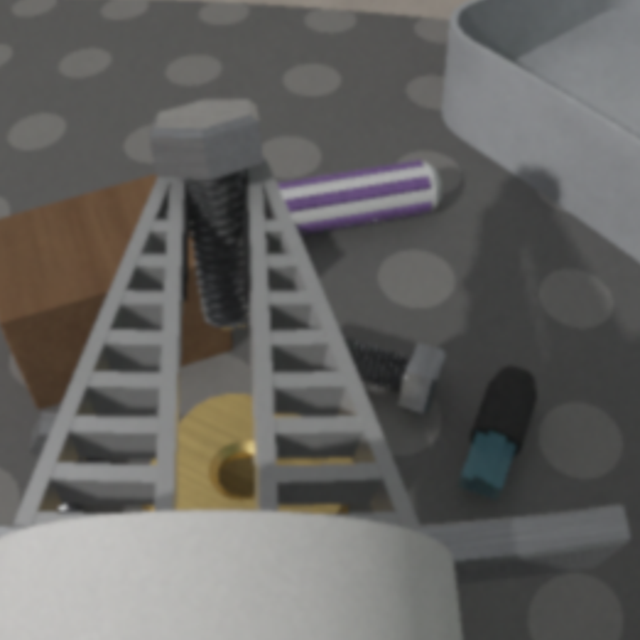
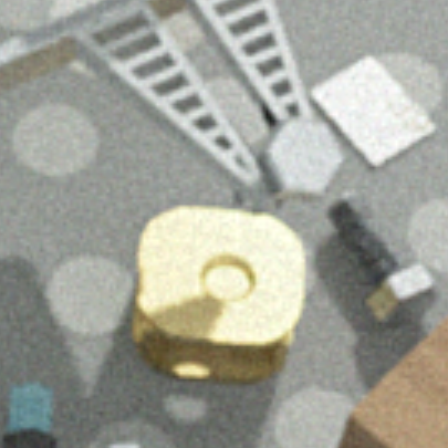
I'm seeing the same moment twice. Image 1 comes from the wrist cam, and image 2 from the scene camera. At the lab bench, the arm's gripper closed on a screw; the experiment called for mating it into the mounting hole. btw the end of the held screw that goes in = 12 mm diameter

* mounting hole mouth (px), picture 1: (242, 470)
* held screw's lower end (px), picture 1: (233, 313)
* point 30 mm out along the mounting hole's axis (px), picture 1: (234, 402)
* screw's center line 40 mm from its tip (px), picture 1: (203, 114)
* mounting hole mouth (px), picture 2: (228, 277)
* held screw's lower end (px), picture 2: (252, 196)
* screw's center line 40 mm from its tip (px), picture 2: (306, 154)
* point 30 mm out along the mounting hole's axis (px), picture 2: (239, 223)
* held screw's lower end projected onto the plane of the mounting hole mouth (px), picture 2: (232, 294)
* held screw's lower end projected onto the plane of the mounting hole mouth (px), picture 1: (248, 450)

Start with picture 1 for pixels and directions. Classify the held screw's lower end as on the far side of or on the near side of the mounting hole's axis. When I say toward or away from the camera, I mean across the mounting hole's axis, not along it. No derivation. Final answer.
far side

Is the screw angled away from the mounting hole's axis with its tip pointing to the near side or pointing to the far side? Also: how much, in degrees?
near side, 20 deg

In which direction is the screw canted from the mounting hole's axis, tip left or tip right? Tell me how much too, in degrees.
right, 2 deg

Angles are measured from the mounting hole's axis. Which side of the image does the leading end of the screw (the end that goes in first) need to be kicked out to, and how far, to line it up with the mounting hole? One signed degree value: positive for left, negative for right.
2°

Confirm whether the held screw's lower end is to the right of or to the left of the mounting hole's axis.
right

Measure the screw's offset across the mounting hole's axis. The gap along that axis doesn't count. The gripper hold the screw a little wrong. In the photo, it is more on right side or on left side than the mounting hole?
Right side

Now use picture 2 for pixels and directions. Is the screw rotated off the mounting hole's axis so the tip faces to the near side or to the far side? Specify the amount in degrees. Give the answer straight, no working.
far side, 14 deg

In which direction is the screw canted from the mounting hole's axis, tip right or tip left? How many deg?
left, 15 deg

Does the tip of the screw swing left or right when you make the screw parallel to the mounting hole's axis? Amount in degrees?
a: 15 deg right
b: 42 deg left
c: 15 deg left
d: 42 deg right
a
